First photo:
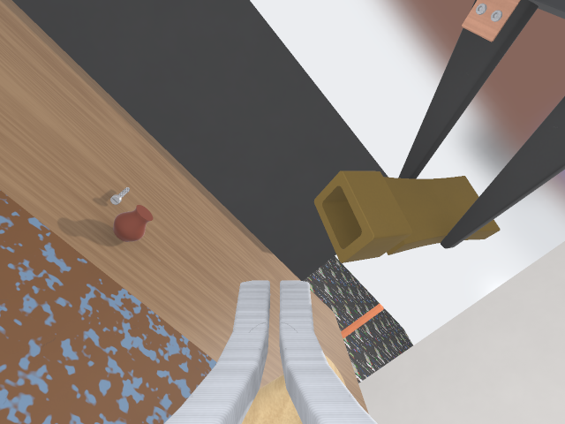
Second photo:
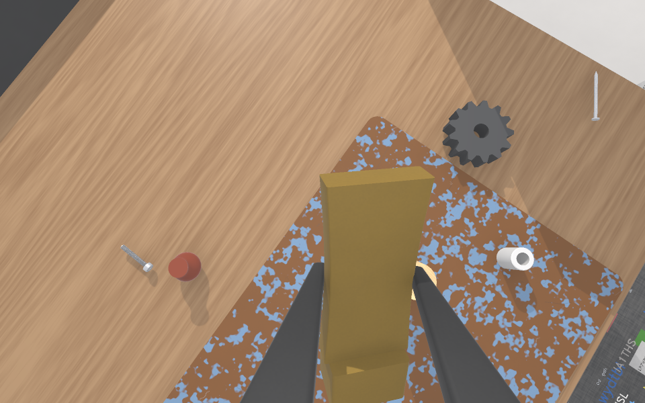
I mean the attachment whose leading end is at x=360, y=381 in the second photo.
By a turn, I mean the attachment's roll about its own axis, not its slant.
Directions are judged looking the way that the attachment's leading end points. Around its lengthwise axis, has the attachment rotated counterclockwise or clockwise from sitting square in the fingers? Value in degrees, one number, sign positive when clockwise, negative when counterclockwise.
-16

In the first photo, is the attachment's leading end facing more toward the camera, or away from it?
Toward

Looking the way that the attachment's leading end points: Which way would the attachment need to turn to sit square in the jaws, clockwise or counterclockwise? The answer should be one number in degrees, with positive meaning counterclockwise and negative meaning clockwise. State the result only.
-16

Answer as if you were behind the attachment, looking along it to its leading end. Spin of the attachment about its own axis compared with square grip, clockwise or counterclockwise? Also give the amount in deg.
Counterclockwise, 16°
